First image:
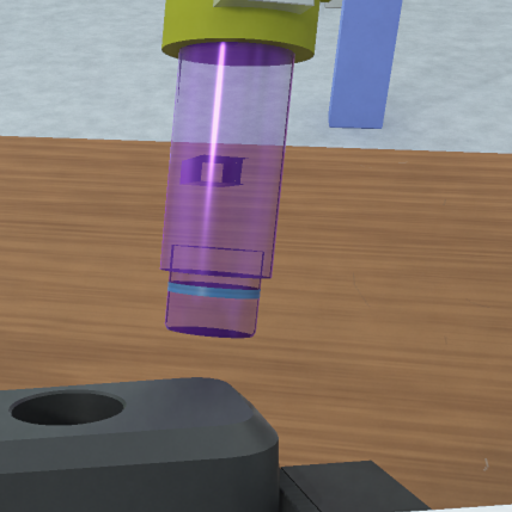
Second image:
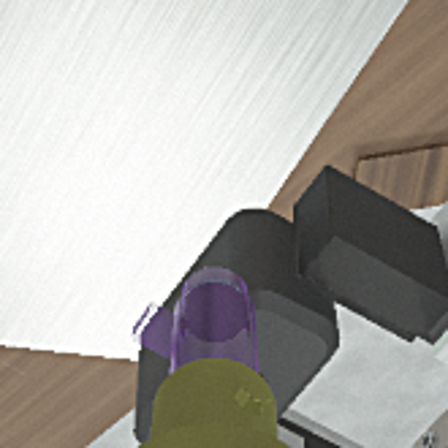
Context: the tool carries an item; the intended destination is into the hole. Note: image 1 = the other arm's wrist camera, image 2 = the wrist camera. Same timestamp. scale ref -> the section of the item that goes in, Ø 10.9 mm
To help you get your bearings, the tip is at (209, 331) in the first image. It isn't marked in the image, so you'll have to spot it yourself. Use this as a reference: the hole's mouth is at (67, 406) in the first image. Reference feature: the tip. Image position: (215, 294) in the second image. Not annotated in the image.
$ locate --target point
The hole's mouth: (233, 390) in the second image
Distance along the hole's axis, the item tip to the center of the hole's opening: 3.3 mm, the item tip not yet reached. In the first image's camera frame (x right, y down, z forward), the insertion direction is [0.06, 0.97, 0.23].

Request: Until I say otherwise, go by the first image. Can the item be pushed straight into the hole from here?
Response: Not yet. Tilt the item's rear end 7 deg left and 7 deg to the near side, pivoting on its tip. Shift the item 16 mm left and 18 mm to the near side. Then guide it straight in.

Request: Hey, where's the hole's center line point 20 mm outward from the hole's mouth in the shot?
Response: (56, 215)

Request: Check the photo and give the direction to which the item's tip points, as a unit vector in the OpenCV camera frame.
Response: [-0.07, 0.99, 0.13]

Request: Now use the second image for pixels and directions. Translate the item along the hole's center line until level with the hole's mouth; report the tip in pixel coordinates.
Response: (214, 282)

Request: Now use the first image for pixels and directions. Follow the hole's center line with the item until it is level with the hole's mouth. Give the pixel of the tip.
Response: (210, 358)
